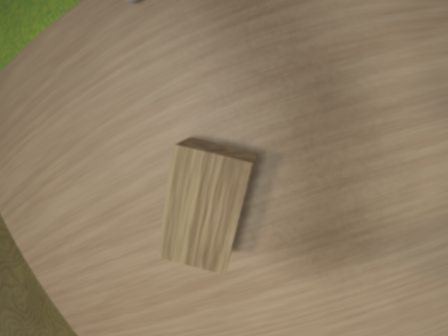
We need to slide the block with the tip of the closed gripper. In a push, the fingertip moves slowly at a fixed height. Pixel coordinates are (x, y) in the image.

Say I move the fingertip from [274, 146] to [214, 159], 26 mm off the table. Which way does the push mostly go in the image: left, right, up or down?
left

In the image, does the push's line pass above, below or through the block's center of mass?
Above it

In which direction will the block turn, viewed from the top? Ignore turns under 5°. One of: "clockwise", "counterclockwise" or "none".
counterclockwise
